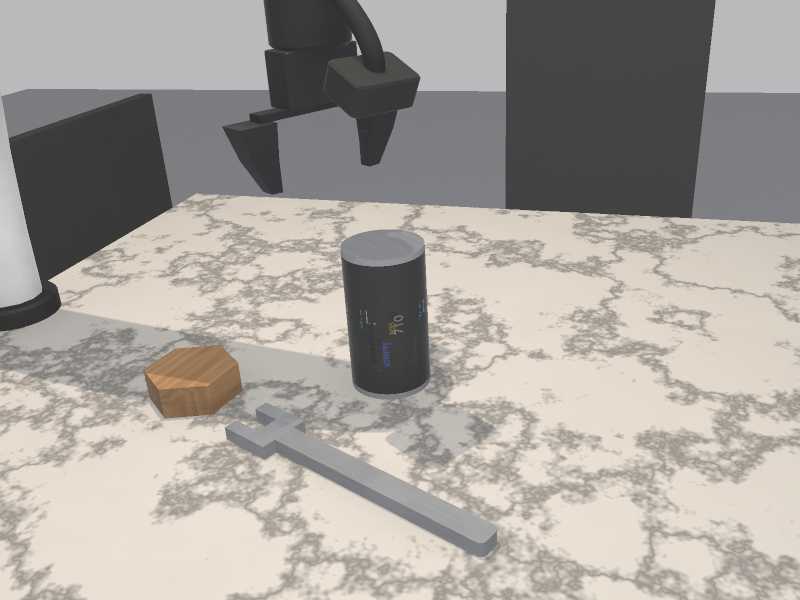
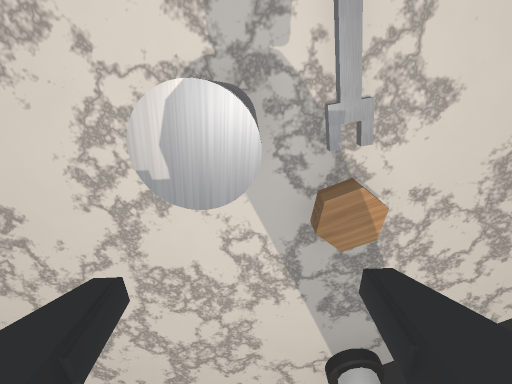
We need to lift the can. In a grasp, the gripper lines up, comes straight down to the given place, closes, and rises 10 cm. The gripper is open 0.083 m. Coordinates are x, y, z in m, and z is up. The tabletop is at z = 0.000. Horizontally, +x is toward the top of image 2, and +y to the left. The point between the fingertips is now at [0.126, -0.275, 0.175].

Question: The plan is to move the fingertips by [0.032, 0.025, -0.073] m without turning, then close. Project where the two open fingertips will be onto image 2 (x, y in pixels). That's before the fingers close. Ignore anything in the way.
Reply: [131, 150] and [274, 145]

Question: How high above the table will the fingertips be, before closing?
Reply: 0.101 m

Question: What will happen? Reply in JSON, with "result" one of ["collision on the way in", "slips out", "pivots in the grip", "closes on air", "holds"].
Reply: {"result": "holds"}

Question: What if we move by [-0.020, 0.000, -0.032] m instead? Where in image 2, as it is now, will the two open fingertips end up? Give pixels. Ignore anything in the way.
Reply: [165, 269] and [327, 263]
